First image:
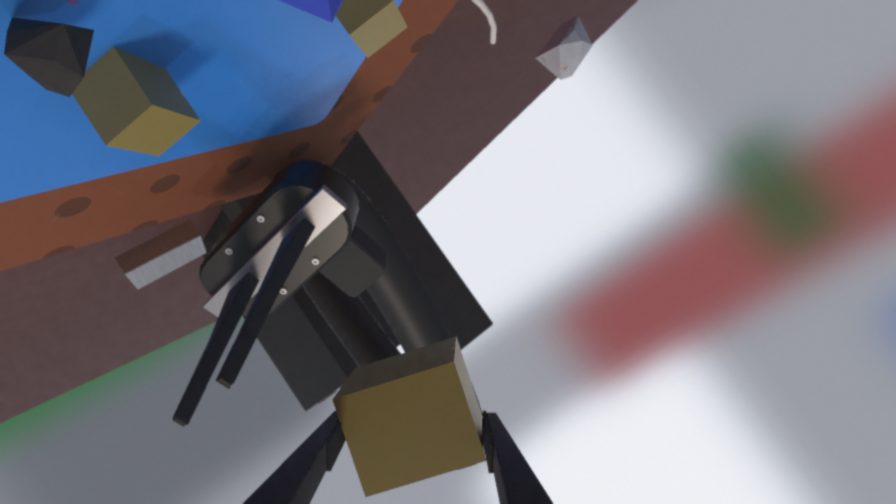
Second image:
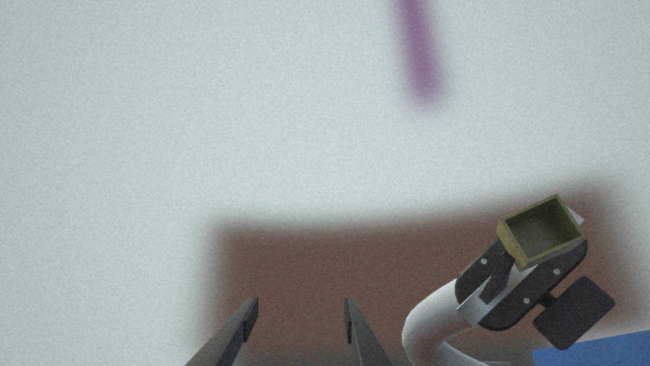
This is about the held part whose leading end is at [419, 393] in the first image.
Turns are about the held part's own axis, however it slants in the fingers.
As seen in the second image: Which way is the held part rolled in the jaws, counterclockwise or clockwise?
Clockwise
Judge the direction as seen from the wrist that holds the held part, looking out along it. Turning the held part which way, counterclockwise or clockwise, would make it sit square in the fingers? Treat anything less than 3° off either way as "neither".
Clockwise
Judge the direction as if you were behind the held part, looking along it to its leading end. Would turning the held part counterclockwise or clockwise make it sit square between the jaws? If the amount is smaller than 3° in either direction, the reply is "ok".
Clockwise
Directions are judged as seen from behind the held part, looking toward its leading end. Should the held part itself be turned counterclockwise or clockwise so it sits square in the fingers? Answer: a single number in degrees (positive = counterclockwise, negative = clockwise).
-18.8
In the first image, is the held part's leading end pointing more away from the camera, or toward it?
Away
